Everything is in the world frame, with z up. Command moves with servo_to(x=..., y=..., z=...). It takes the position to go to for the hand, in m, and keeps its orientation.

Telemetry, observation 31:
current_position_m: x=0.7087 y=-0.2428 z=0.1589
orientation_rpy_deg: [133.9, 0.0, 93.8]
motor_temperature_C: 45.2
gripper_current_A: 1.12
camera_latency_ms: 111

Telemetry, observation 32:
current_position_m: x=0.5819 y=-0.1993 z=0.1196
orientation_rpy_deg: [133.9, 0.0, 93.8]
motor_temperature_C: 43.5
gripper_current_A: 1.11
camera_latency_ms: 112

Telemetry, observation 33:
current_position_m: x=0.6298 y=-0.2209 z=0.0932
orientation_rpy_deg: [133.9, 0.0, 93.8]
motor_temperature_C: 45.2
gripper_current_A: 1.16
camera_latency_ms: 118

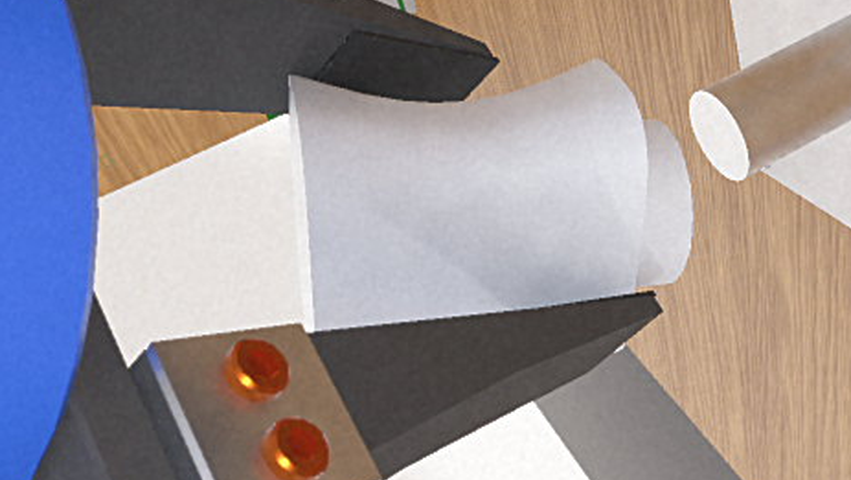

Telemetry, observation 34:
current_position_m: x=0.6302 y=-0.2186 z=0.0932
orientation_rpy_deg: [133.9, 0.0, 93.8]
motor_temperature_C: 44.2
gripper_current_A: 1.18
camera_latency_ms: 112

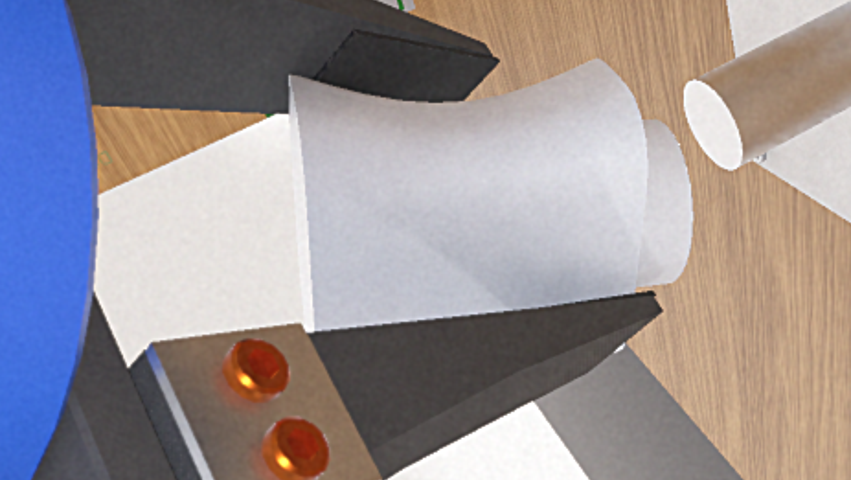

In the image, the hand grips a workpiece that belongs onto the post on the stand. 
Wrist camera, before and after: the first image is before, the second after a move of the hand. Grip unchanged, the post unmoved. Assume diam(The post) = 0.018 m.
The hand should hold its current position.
servo_to(x=0.6302, y=-0.2186, z=0.0932)
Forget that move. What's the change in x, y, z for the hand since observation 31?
x=-0.0785 y=0.0242 z=-0.0657
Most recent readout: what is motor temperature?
44.2 C
